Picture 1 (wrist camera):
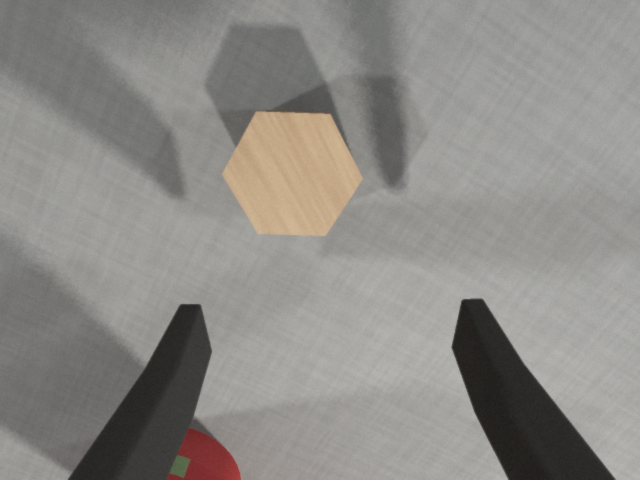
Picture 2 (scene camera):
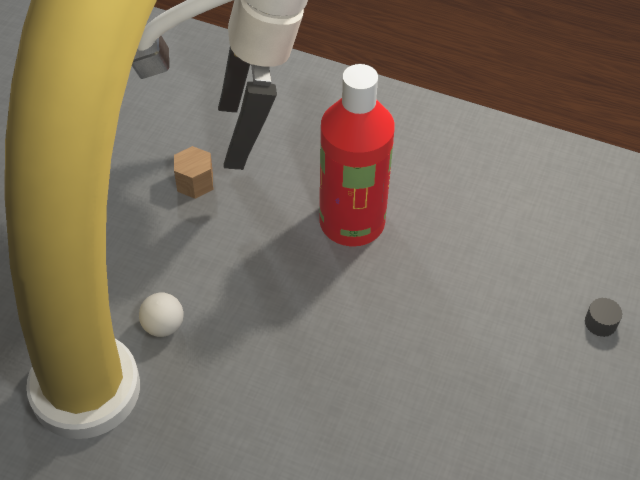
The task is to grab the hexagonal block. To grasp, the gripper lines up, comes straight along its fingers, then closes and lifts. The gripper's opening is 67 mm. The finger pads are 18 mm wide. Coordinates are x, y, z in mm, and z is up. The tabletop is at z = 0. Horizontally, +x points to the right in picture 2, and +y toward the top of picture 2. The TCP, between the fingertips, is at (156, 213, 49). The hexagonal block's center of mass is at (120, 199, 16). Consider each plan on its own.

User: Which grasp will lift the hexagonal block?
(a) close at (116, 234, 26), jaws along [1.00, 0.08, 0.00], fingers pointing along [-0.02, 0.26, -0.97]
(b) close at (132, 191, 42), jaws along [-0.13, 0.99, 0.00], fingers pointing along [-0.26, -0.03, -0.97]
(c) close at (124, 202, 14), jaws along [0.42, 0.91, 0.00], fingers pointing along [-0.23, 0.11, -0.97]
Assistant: (c)

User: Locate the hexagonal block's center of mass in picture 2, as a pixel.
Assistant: (193, 172)

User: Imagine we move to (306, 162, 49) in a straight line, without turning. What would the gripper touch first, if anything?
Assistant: The bottle

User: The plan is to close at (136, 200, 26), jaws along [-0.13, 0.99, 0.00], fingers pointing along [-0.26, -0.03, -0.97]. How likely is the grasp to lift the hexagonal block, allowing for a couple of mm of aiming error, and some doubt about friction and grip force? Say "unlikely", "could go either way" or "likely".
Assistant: could go either way

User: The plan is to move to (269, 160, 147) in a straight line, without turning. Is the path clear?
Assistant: No
